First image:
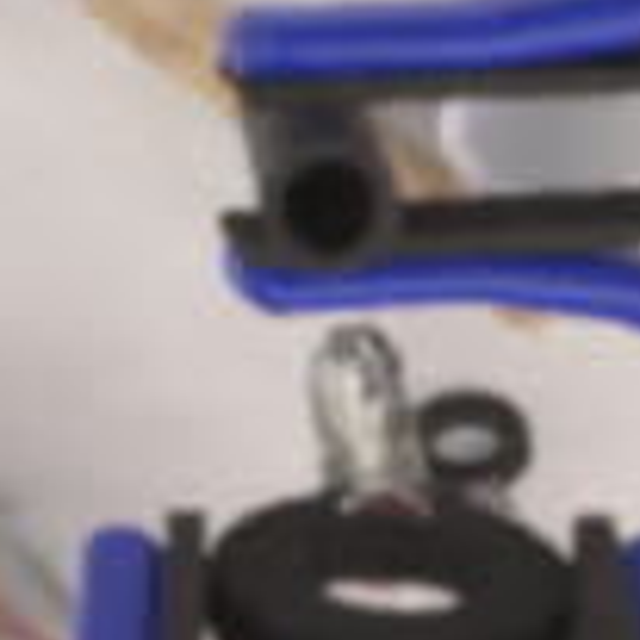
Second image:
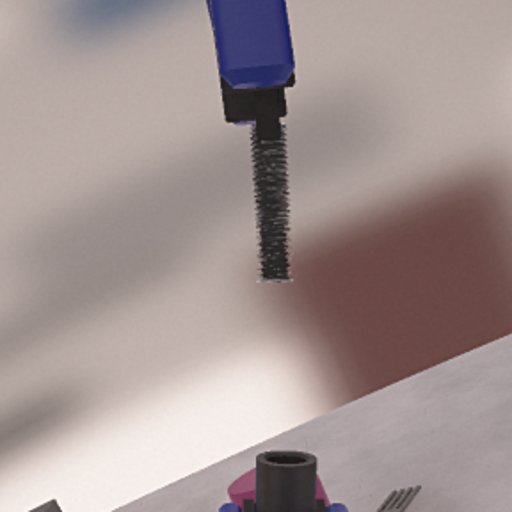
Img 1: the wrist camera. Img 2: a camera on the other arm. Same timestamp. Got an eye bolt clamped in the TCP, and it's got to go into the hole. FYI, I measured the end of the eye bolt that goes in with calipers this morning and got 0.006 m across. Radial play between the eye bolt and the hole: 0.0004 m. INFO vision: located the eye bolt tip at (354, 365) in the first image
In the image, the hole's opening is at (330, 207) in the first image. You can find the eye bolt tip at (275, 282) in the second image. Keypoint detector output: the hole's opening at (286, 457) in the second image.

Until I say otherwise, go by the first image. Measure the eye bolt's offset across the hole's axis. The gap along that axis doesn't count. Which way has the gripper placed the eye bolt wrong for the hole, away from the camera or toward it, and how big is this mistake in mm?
Away from the camera, 1.9 mm.
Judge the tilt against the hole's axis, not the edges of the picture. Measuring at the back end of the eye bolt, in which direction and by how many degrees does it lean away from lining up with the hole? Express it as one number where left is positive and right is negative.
+2°
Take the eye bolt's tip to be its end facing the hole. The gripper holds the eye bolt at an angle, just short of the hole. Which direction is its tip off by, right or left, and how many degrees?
Right, 2 degrees
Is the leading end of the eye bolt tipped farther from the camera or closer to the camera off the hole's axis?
Closer
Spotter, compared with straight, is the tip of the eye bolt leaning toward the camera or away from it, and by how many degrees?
Toward the camera, 2°
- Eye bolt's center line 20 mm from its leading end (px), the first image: (375, 500)
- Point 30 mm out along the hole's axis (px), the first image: (368, 338)
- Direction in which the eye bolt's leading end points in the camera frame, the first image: [-0.01, -0.46, 0.89]
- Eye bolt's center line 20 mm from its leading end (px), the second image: (269, 158)
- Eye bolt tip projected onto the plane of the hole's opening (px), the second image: (273, 456)
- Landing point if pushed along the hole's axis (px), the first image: (319, 237)
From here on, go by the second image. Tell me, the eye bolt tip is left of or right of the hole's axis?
Left
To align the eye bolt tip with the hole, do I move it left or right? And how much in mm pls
2.2 mm right
